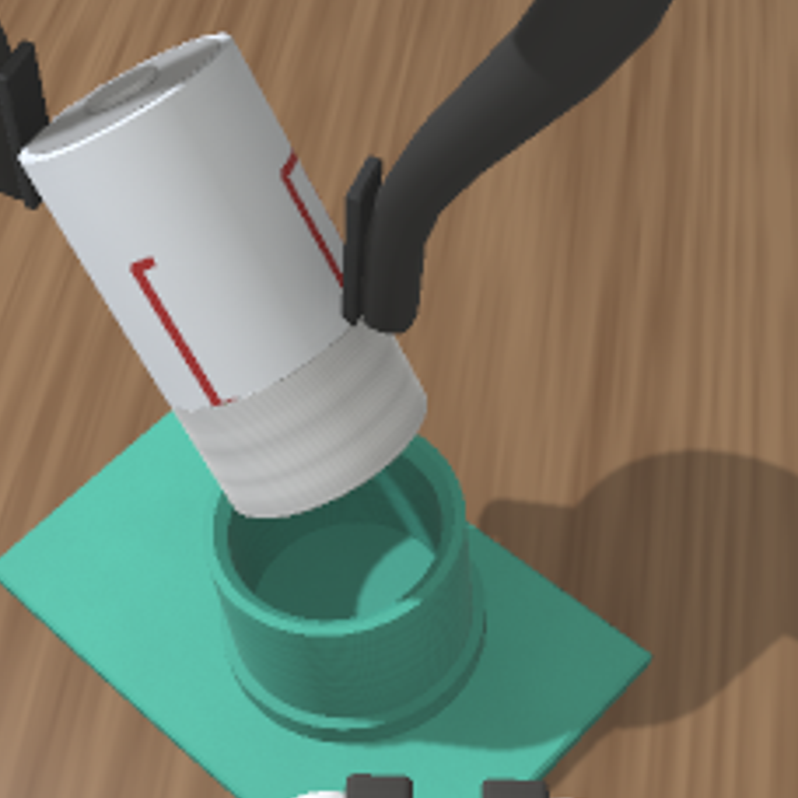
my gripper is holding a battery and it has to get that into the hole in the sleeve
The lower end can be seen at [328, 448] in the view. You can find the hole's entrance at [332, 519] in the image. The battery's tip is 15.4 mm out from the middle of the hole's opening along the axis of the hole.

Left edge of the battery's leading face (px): [231, 498]
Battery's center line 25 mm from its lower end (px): [247, 310]
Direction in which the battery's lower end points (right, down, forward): [0.42, 0.76, 0.49]
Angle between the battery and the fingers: 42°
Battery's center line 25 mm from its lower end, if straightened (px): [306, 339]
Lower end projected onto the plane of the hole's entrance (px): [339, 506]
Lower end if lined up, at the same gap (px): [320, 462]

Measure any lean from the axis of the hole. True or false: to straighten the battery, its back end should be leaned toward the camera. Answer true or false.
true

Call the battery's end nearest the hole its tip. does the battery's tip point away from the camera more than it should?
no

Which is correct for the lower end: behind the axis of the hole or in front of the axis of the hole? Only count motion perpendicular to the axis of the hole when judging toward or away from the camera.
Behind

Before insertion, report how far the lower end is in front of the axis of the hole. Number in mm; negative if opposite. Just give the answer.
-2.2

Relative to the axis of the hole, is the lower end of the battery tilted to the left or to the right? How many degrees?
17° right

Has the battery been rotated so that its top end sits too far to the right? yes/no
no
